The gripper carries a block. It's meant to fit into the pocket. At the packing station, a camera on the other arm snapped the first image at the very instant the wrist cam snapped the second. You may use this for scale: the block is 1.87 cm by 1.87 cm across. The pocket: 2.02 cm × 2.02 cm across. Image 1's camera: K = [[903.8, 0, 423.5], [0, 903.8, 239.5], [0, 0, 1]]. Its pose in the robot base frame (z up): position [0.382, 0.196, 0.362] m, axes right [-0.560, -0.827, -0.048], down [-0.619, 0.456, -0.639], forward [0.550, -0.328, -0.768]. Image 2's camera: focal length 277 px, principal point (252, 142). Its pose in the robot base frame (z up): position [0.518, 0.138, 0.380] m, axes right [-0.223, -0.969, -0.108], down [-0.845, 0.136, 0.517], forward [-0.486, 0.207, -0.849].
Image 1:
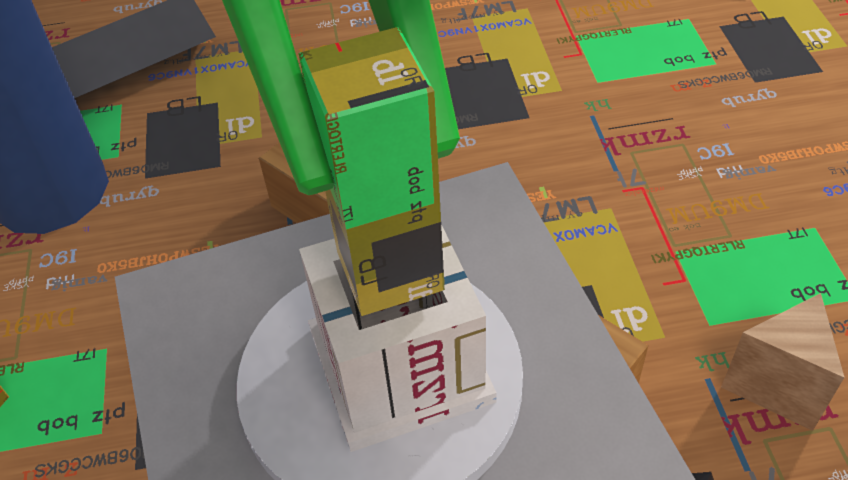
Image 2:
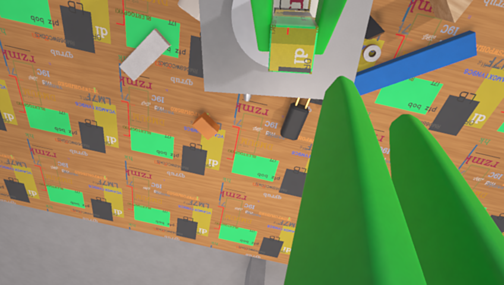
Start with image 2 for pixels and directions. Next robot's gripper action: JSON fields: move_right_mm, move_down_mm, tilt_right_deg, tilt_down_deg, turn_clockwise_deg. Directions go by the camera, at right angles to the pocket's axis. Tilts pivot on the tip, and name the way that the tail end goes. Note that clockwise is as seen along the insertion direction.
{"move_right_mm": -0.4, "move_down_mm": 0.0, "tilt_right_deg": 0, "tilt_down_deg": 0, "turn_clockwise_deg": 0}
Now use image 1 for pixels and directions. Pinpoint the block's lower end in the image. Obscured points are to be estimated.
(390, 272)
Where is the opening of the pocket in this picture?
(389, 281)
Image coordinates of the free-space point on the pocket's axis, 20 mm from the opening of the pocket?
(381, 222)
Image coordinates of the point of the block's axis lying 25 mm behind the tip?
(380, 195)
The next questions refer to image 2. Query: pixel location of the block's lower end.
(290, 27)
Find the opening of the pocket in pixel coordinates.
(289, 27)
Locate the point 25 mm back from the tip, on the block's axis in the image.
(291, 36)
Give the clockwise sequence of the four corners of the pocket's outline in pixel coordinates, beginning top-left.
(274, 7), (309, 8), (304, 45), (271, 43)
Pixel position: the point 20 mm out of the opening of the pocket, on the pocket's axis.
(290, 33)
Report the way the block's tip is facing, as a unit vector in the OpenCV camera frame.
[0.11, -0.52, 0.85]
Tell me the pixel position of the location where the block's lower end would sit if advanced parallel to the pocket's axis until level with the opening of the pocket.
(290, 27)
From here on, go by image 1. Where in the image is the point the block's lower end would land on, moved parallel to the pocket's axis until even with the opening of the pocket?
(391, 280)
